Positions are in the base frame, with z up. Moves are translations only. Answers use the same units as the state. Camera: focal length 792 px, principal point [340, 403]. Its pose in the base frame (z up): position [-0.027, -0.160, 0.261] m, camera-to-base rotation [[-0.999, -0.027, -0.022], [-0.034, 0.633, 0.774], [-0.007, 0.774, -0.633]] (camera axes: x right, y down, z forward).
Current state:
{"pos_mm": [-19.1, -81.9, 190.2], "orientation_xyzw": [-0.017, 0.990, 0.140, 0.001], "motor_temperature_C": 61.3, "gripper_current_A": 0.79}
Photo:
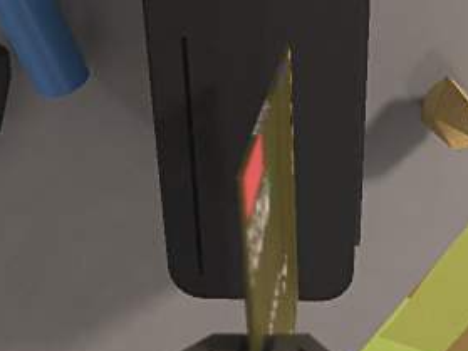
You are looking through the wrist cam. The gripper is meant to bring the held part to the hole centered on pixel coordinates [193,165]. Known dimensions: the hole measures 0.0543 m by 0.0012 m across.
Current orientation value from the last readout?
[-0.017, 0.990, 0.140, 0.001]

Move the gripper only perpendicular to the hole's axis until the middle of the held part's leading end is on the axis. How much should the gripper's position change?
[23.7, 1.6, 0.4]
